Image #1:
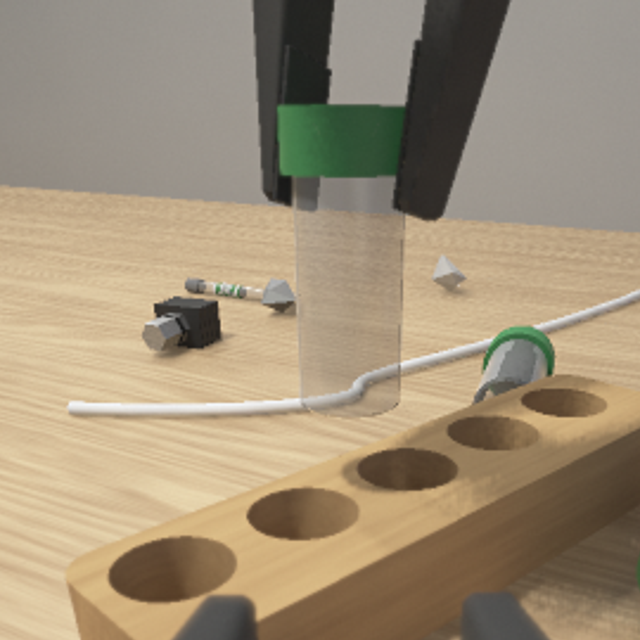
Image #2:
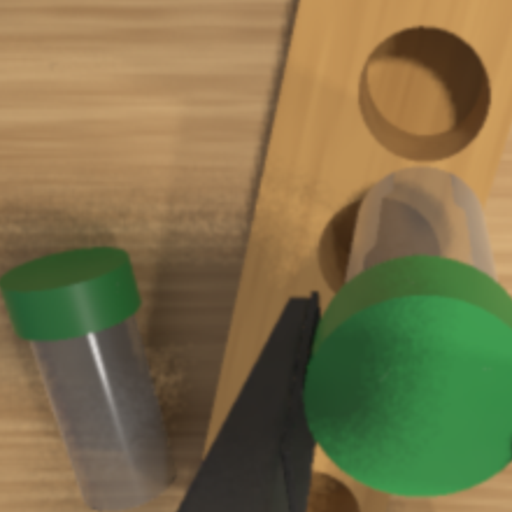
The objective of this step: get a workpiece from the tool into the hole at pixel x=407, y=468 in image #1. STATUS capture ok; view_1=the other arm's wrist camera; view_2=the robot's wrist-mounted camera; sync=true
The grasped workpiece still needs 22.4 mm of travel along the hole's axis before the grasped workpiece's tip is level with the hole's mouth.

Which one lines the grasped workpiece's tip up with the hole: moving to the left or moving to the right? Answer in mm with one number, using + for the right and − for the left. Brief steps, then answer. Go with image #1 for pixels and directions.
Tip at (349, 403), hole at (407, 468)
Gap along the axis ≈ 22.4 mm
Pushed straight in, it lands at (350, 479)
Its miss has a component of 56.4 px to the left
Scale that way ≈ 3.48 px/mm
Offset = 56.4 / 3.48 = 16.2 mm
Final answer: +16.2

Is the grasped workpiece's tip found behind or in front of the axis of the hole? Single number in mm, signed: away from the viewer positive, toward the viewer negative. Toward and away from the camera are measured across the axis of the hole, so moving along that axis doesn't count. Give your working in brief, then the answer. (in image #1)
Image #1: tip at (349, 403), hole at (407, 468)
Image #2: tip at (421, 227), hole at (379, 256)
Let g be the gap along the axis, d the offset away from image #1's camera, and s the offset to the right in image #1
s ≈ -16.2 mm
In image #1 it looks 16.9 mm out along the axis: 0.91 g + 0.42 d + 0.02 s = 16.9
In image #2 it looks 7.6 mm across the axis (right is positive): 0.63 d - 0.77 s = 7.6
Solving: g = 22.5 mm, d = -7.7 mm
Final answer: -7.7

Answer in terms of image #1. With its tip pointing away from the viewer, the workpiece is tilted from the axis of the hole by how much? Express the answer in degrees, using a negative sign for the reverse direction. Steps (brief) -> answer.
If it were straight, the workpiece would be seen about 70° from end-on
It's seen about 72° from end-on
Its back end leans 72 - 70 = 2° away from the viewer, so its tip points toward the viewer
Final answer: -2
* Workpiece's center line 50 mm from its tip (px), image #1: (349, 197)
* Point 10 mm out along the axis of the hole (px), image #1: (408, 436)
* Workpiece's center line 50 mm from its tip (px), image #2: (422, 338)
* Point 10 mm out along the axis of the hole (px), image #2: (377, 271)
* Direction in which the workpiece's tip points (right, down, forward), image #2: [-0.04, -0.45, 0.89]
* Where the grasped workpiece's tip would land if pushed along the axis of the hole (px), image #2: (422, 197)
